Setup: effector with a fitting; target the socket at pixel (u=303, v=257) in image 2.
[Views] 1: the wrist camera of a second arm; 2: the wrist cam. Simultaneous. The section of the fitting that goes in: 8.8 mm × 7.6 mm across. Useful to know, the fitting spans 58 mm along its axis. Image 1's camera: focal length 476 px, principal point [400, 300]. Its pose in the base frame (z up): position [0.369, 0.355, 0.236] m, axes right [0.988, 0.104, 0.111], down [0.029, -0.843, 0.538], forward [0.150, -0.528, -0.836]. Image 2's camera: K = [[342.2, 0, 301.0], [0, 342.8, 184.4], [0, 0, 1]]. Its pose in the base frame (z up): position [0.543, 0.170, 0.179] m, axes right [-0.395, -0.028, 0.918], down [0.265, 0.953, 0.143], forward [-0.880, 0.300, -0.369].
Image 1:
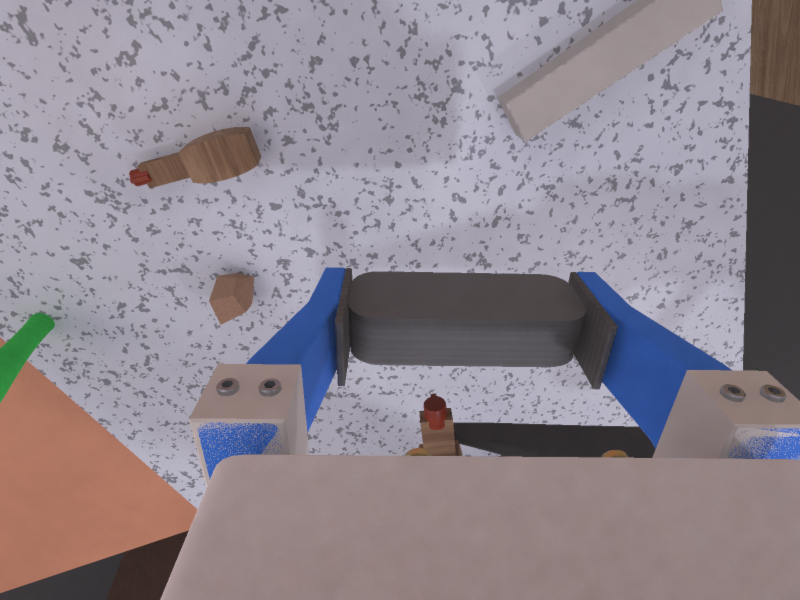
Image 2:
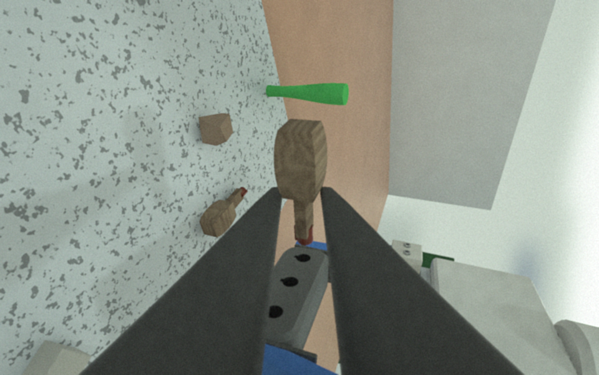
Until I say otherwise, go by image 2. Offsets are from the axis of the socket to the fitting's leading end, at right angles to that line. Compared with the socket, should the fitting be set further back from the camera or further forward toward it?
Further back
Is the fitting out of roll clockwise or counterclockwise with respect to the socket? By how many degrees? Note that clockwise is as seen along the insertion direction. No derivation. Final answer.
1° clockwise
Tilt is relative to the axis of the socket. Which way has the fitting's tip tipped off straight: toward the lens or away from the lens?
Away from the lens, by 8°.
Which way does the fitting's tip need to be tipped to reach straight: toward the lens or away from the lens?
Toward the lens, by 8°.
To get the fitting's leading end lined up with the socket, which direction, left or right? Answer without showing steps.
left
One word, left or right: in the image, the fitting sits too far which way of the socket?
right
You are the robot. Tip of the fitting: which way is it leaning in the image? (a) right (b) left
a
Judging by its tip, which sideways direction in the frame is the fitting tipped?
Right
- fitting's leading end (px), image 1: [434, 403]
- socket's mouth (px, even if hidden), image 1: [389, 342]
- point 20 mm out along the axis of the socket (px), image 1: [388, 389]
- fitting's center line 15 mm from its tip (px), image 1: [437, 434]
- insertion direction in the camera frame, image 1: [0.03, -0.84, -0.54]
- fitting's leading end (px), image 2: [305, 240]
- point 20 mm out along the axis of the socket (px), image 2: [303, 225]
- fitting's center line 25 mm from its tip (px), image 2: [303, 195]
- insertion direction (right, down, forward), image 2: [0.00, 0.93, 0.37]
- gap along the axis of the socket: 20.7 mm
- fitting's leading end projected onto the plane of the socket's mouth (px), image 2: [305, 276]
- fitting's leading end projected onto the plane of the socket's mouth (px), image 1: [438, 354]
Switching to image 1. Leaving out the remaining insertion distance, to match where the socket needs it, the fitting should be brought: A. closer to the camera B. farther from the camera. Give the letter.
B
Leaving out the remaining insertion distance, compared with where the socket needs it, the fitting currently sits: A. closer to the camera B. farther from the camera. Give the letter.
A
